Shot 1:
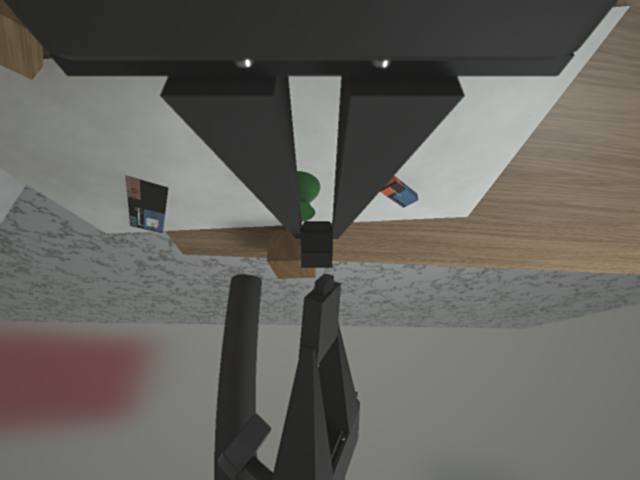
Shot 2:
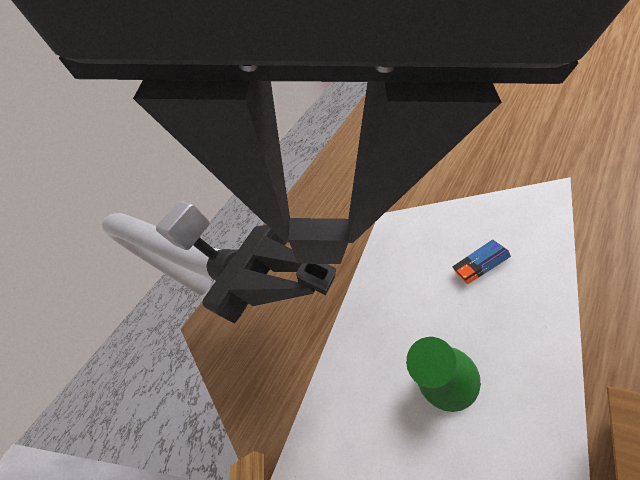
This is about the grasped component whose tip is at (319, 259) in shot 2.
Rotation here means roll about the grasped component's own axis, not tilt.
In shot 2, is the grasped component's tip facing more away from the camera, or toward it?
Away
